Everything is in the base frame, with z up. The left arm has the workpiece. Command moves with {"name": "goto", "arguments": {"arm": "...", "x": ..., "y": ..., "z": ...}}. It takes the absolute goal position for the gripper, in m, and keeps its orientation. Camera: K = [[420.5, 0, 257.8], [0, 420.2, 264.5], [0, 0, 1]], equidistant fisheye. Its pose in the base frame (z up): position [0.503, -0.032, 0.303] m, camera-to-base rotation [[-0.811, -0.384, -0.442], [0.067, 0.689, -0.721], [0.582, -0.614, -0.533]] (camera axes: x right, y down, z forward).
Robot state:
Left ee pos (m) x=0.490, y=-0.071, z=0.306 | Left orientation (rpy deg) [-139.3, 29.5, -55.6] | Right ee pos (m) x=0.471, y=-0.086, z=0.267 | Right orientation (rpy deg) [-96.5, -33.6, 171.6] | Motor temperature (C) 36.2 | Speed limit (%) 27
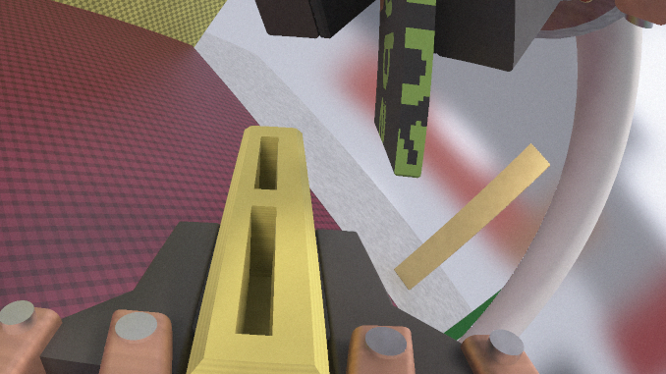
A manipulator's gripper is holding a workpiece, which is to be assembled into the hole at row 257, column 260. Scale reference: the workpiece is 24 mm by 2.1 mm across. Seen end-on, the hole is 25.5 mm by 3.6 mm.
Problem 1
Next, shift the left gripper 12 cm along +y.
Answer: {"name": "goto", "arguments": {"arm": "left", "x": 0.490, "y": 0.049, "z": 0.306}}
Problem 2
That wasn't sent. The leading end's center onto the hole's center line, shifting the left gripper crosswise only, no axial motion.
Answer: {"name": "goto", "arguments": {"arm": "left", "x": 0.501, "y": -0.073, "z": 0.299}}
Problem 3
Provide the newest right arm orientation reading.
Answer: [-96.5, -33.6, 171.6]
